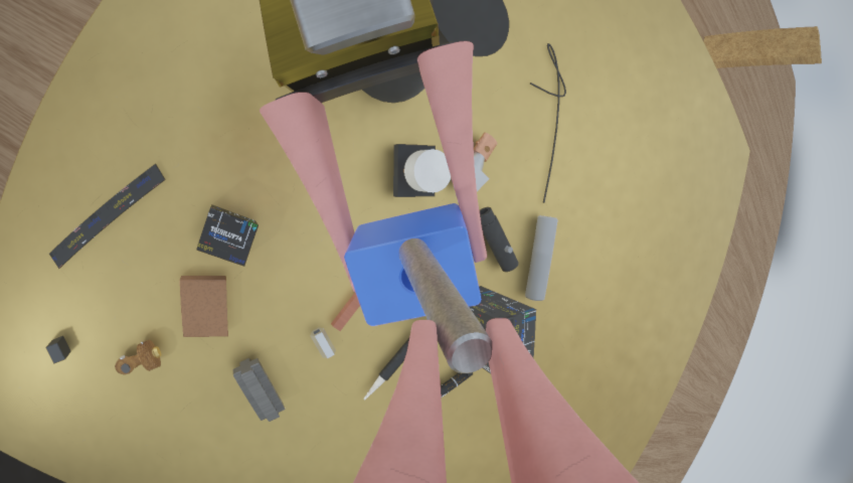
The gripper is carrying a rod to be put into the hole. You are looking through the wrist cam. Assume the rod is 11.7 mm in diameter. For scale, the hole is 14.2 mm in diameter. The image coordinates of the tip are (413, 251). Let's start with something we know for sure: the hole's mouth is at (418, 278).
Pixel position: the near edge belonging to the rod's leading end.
(413, 239)

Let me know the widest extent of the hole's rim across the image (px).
35 px

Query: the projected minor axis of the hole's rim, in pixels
31 px

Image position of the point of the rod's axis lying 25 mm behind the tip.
(427, 278)

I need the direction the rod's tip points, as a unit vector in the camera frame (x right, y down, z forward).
[-0.22, -0.32, 0.92]

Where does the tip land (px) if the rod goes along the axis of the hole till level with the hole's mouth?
(413, 247)

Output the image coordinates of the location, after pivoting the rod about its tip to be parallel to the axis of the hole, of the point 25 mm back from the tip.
(411, 280)

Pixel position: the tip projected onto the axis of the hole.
(418, 282)

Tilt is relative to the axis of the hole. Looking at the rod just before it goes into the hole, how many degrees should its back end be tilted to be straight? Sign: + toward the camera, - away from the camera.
-2°

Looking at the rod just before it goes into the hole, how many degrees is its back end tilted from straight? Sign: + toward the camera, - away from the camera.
+2°

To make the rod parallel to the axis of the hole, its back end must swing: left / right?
left

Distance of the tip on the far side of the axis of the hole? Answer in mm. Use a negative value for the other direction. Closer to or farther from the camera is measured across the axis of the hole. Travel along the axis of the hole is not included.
-13
